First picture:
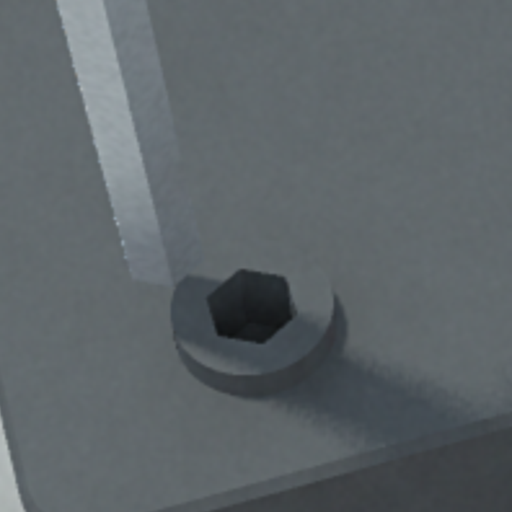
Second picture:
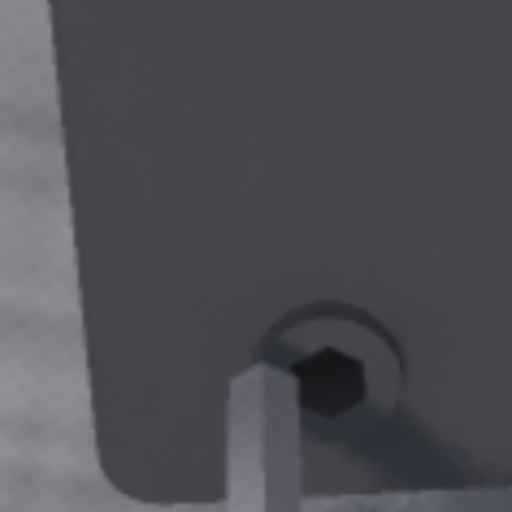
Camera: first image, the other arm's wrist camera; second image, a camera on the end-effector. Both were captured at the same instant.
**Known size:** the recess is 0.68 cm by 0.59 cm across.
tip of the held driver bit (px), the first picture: [164, 256]
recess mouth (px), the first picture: [251, 306]
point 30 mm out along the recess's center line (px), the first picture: [204, 37]
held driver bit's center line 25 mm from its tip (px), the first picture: [107, 27]
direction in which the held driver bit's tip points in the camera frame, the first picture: [0.05, 0.57, 0.82]
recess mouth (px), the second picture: [328, 382]
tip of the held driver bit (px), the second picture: [264, 393]
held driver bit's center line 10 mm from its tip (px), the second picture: [265, 462]
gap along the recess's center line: 5.3 mm
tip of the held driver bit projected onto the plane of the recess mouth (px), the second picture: [262, 359]
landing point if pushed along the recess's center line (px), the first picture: [173, 298]

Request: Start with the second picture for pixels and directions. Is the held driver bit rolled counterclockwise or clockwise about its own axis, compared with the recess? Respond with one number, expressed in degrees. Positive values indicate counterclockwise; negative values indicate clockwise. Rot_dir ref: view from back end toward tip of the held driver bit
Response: 0.0

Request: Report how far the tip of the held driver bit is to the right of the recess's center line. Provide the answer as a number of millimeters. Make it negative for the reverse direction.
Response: -5.1

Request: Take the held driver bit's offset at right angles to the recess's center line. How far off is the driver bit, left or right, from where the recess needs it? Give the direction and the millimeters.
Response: 5.1 mm left

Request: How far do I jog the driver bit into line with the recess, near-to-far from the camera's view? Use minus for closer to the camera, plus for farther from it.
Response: +2.5 mm
